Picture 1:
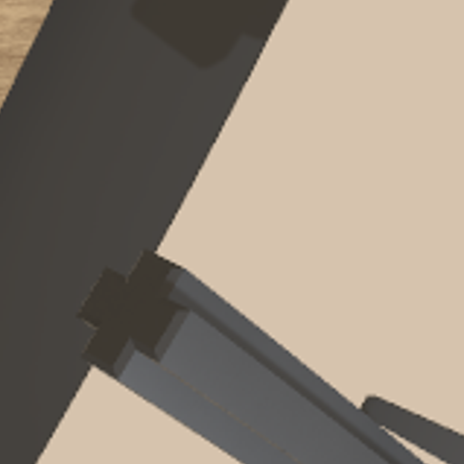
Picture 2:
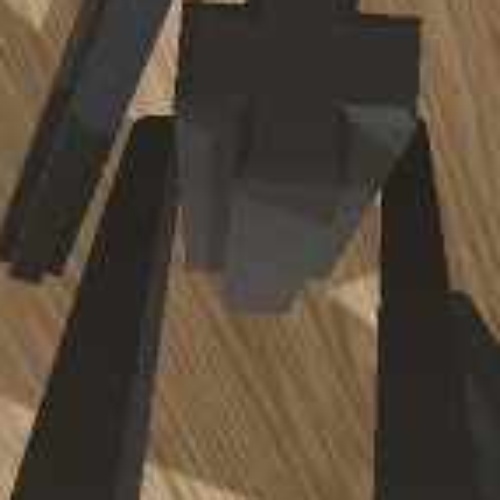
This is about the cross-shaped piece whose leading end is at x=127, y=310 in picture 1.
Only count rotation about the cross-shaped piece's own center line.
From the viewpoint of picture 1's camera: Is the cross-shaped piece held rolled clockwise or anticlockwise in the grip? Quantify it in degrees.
2.6° anticlockwise
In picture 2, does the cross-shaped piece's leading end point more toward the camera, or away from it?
Away
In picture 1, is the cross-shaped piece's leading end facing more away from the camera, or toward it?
Toward
